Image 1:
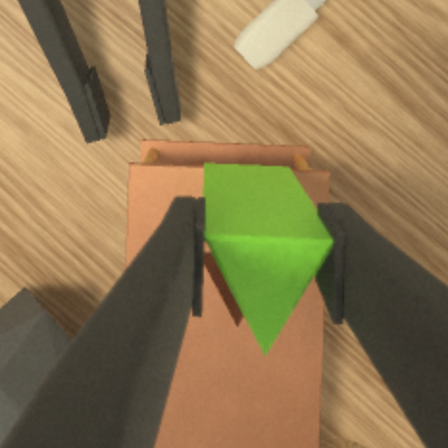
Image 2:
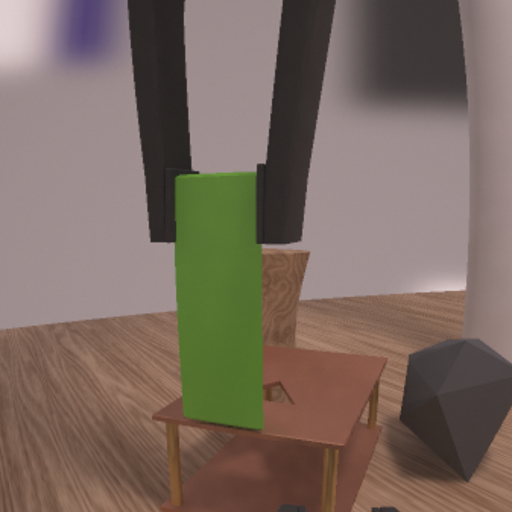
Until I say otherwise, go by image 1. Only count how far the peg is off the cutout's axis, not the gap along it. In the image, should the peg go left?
Yes
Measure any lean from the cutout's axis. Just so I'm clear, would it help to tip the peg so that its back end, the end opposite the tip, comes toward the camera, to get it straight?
No
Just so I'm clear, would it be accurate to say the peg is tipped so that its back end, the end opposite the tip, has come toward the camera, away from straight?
Yes
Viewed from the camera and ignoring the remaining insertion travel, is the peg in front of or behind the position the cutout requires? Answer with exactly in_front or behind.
in_front
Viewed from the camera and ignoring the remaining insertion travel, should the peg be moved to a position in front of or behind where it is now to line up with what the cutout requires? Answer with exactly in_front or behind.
behind
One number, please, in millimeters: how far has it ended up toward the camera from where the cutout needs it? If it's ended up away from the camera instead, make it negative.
+33.1 mm
